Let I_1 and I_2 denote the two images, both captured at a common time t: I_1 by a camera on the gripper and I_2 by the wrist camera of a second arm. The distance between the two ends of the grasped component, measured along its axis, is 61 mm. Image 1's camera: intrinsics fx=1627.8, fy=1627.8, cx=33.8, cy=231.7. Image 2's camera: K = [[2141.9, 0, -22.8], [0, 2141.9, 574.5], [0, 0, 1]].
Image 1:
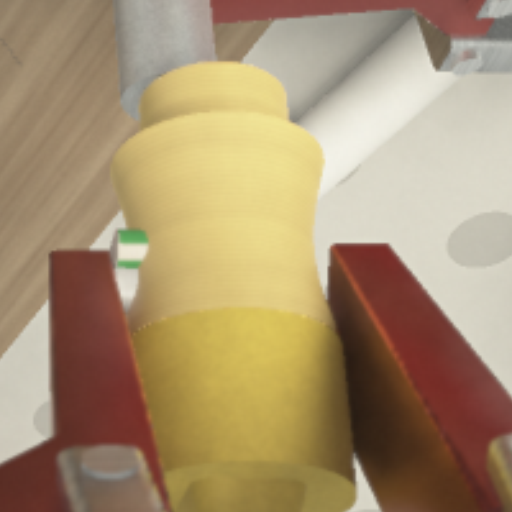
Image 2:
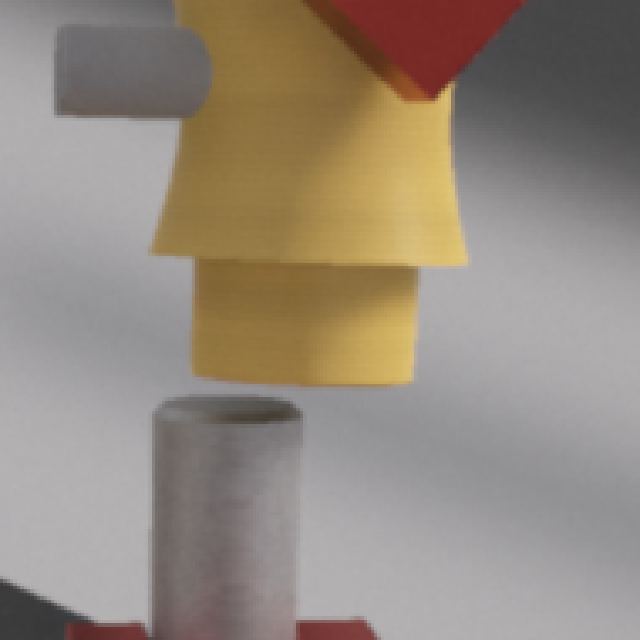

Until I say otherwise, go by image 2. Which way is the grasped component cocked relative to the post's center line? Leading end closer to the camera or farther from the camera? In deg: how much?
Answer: closer, 3°

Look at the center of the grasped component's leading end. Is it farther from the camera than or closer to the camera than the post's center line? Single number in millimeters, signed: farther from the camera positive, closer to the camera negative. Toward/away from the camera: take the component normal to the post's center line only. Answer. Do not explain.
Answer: -2.9

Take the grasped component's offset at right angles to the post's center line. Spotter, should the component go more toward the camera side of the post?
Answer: No

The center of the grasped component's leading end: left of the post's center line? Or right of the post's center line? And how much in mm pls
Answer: right, 5.6 mm

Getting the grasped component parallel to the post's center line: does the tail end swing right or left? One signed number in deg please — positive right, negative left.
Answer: -1
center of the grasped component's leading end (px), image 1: [212, 101]
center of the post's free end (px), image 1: [170, 104]
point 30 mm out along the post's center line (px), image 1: [192, 334]
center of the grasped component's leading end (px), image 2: [300, 377]
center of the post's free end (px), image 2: [227, 403]
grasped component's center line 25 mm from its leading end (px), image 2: [318, 49]
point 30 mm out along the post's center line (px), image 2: [236, 16]
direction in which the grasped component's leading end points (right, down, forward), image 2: [-0.03, 0.98, 0.17]
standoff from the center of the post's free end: 2.5 mm
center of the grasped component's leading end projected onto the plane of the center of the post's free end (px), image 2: [299, 410]
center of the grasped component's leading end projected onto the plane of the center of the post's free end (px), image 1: [210, 83]

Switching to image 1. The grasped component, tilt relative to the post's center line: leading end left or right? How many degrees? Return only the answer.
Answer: right, 2°

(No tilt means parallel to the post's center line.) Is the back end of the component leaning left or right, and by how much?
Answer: Left, 2°
